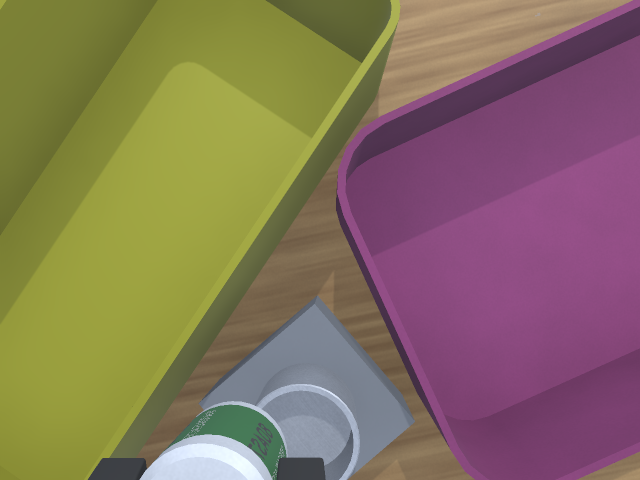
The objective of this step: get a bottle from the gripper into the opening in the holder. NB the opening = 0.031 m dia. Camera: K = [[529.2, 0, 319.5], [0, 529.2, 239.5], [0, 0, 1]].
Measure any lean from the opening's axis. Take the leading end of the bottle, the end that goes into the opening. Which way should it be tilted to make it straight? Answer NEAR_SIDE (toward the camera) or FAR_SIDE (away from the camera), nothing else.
NEAR_SIDE
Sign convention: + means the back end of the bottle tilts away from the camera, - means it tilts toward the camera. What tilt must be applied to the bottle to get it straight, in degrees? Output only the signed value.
+3
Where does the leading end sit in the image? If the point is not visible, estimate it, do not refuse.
[234, 454]
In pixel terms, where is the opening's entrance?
[301, 442]
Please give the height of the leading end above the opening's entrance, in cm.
1.30 cm
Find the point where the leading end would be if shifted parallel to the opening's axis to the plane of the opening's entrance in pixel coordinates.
[242, 437]
